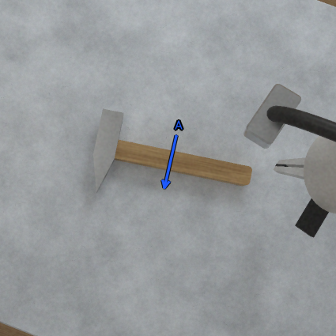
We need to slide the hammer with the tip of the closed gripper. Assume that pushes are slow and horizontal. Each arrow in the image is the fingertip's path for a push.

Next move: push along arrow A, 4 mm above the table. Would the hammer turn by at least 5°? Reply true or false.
true
